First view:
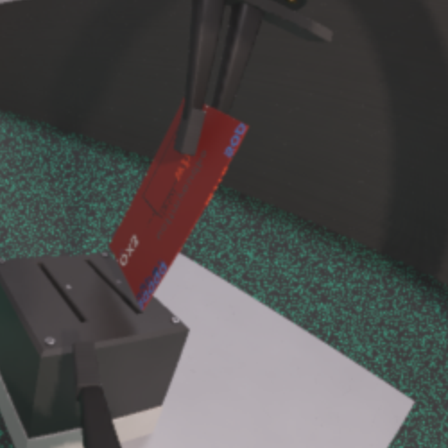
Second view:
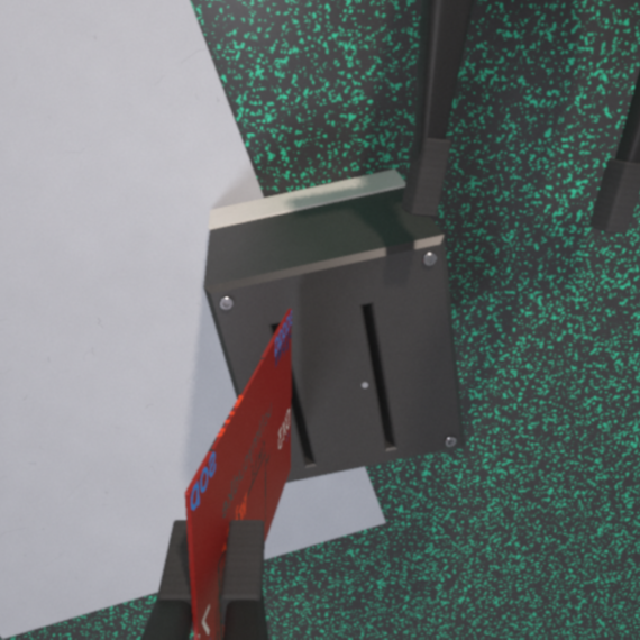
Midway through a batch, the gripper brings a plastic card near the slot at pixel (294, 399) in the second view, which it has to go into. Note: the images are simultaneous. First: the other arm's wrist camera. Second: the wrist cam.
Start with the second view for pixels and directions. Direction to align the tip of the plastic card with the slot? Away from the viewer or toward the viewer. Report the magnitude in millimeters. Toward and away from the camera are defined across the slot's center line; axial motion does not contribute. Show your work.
The second view: tip at x=289, y=392, slot at x=294, y=399
The first view: tip at x=124, y=274, slot at x=110, y=283
Let g be the gap along the axis, d the offset away from the second view's camera, and s the offset to the right in the second view
s ≈ -1.1 mm
In the second view it looks -2.2 mm out along the axis: 0.58 g + 0.82 d = -2.2
In the first view it looks 5.2 mm out along the axis: 0.89 g + 0.4 d - 0.22 s = 5.2
Solving: g = 9.9 mm, d = -9.7 mm
Answer: Away, 9.7 mm
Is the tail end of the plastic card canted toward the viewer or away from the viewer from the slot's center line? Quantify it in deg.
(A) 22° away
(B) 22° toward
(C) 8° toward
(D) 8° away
C
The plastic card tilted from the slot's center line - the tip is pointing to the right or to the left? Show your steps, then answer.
Tip at x=289, y=392
50 mm back along its center line: x=246, y=495
If it were straight, that would be at x=304, y=515
The difference has a component of 55.0 px to the left
At about 4.34 px/mm, that's 55.0 / 4.34 = 12.7 mm
Its tail end leans asin(12.7 / 50) = 15° that way, so its tip points to the right
Answer: Right
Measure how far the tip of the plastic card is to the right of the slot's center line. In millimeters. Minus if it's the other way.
-1.1
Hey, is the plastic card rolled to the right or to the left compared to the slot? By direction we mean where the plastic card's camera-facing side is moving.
Right
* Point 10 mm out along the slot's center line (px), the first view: x=113, y=265
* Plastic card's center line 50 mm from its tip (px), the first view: x=175, y=182
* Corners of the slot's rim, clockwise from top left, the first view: x=83, y=258, x=88, y=258, x=142, y=312, x=136, y=313
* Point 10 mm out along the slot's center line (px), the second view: x=296, y=418
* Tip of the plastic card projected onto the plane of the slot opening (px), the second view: x=287, y=374
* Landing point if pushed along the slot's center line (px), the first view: x=120, y=293
